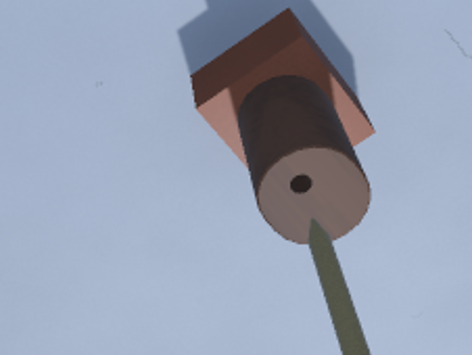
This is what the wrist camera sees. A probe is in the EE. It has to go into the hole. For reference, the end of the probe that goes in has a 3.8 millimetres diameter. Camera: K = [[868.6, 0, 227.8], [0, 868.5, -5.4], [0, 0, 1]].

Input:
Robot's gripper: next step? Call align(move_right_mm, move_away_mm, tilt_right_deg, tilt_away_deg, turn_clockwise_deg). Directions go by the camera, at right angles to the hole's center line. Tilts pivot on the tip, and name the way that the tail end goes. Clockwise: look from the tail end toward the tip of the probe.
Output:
align(0.1, 0.0, 0, 0, 0)
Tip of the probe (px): (312, 219)
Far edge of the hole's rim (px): (304, 192)
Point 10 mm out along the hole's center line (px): (312, 218)
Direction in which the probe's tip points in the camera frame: [-0.11, -0.39, 0.91]
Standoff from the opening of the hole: 10.2 mm
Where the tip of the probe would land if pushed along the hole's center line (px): (300, 184)
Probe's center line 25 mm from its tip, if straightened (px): (348, 326)
